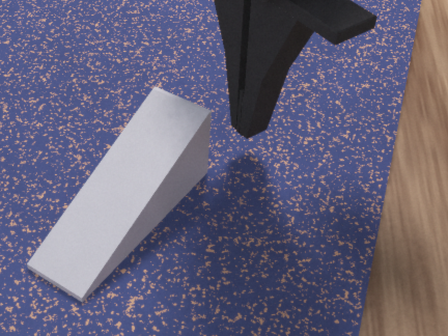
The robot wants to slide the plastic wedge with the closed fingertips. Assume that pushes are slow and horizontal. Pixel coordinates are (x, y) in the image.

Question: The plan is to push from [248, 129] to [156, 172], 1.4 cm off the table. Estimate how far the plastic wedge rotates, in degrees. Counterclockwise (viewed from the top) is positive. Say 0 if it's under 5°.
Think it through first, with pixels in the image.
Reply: In the image, it goes mostly left.
The center of mass is at [139, 180].
The push's line passes through the center of mass.
Pushing left, through the center of mass, slides it with almost no turn.
Answer: 0
